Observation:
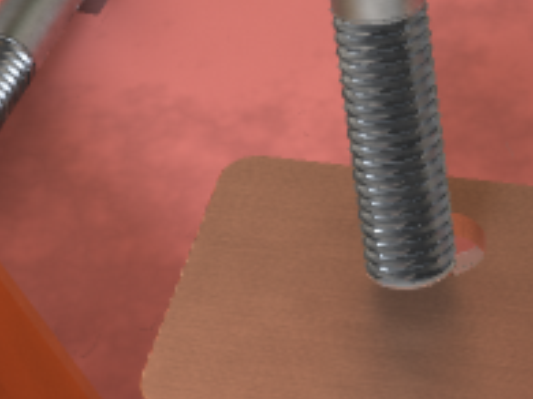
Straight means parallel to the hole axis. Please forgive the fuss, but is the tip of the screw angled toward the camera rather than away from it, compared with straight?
Yes
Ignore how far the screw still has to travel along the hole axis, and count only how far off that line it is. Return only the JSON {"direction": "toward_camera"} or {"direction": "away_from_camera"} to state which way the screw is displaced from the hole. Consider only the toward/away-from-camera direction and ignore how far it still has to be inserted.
{"direction": "toward_camera"}
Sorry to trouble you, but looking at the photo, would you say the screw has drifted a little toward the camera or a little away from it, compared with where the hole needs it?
toward
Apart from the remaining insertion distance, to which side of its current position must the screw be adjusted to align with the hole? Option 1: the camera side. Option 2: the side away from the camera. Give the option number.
2
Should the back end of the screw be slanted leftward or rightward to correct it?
It should be slanted rightward.
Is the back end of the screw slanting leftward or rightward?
It slants leftward.
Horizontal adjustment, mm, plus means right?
6 mm
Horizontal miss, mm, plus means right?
-6 mm
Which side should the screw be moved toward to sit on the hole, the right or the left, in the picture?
right
